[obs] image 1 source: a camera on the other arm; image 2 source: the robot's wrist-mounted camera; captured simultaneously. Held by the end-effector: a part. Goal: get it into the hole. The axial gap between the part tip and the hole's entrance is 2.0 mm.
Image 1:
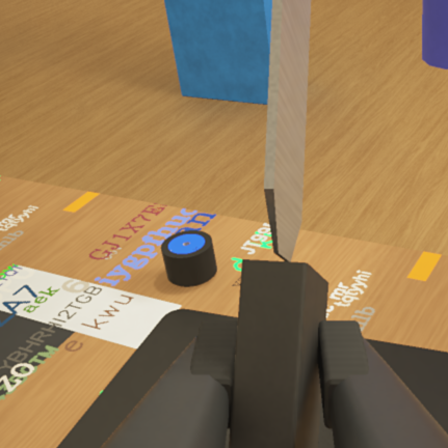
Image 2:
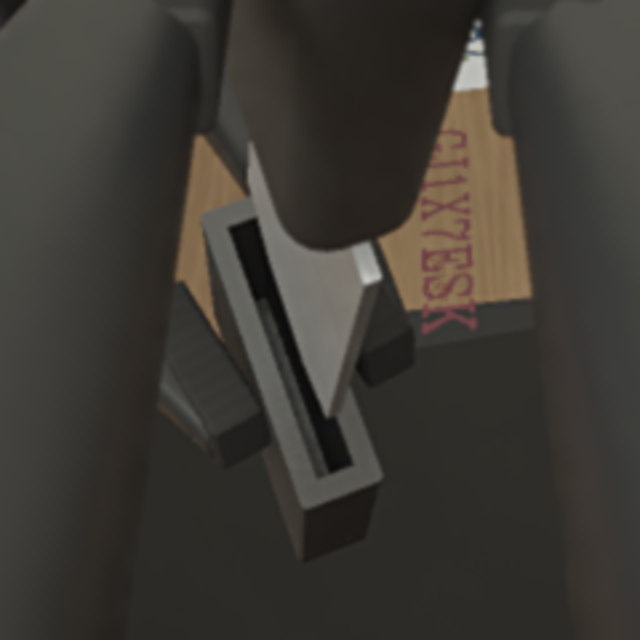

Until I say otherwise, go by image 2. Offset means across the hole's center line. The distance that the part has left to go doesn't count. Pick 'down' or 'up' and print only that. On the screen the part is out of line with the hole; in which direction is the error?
up

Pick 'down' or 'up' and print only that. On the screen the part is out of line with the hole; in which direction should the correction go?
down

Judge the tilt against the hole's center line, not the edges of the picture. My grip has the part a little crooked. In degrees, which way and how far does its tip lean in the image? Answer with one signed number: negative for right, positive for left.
2°

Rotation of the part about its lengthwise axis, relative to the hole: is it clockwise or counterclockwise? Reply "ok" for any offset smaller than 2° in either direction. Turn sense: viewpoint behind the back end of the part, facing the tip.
ok
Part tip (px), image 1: (282, 257)
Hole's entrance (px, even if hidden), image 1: (291, 272)
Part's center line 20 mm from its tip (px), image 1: (288, 132)
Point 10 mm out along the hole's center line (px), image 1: (295, 210)
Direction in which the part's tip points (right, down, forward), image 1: [-0.04, 1.00, -0.07]
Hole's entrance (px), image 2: (289, 343)
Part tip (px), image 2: (290, 312)
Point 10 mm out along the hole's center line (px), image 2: (289, 321)
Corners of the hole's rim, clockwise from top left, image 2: (226, 226), (262, 214), (354, 465), (316, 479)
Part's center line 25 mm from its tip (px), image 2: (299, 252)
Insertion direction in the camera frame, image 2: [-0.04, 0.44, 0.90]
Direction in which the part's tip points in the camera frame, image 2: [-0.08, 0.44, 0.90]
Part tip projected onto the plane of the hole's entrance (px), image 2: (290, 316)
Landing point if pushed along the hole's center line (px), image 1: (281, 270)
